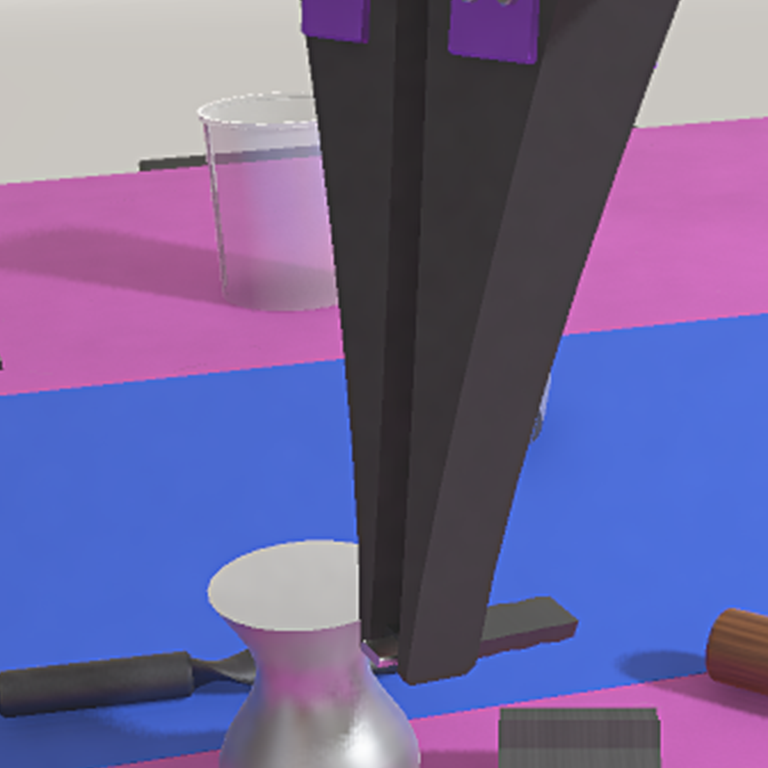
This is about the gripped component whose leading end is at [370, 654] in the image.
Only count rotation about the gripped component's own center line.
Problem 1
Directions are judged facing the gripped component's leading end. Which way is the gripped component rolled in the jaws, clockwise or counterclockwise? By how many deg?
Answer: 12.8° clockwise
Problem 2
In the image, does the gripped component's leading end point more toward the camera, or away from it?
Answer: toward
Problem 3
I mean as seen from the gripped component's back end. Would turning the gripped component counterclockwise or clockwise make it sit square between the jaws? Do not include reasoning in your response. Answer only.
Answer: clockwise
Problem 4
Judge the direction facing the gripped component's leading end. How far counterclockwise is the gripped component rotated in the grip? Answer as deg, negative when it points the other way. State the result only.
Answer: -12.8
